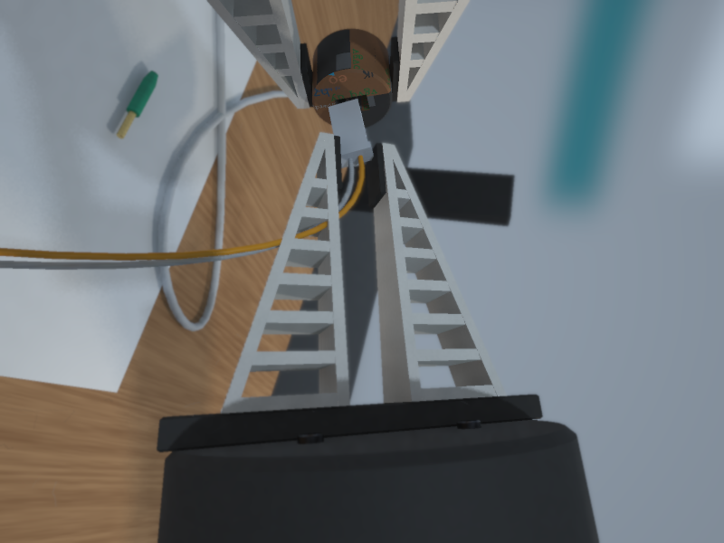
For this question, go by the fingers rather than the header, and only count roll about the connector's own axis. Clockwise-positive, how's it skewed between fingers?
-30°
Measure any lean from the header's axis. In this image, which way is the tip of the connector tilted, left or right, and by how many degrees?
Left, 9 degrees
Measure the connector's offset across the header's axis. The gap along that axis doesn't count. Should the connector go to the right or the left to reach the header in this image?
The right
